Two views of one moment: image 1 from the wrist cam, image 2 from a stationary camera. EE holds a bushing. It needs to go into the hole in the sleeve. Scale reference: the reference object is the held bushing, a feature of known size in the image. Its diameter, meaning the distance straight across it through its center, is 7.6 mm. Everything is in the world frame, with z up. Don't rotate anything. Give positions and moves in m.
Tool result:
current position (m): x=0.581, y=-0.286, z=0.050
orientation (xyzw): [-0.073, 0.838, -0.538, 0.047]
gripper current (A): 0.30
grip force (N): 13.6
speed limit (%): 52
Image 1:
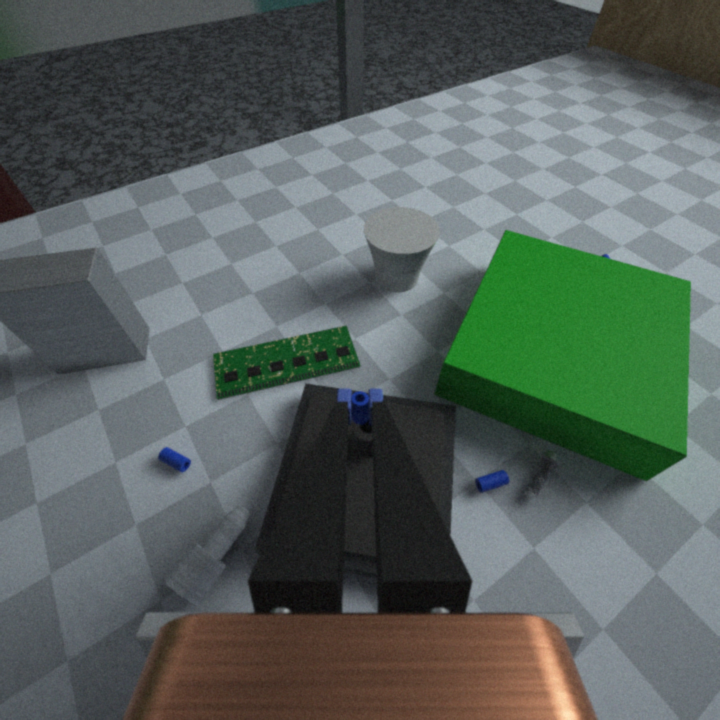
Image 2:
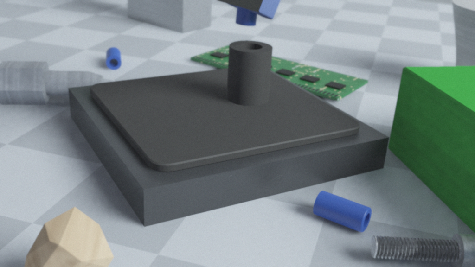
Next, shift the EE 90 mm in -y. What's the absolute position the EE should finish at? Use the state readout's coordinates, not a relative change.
x=0.581, y=-0.376, z=0.050
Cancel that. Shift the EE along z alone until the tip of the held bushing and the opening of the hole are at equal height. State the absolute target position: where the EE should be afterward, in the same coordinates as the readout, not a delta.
x=0.581, y=-0.286, z=0.043
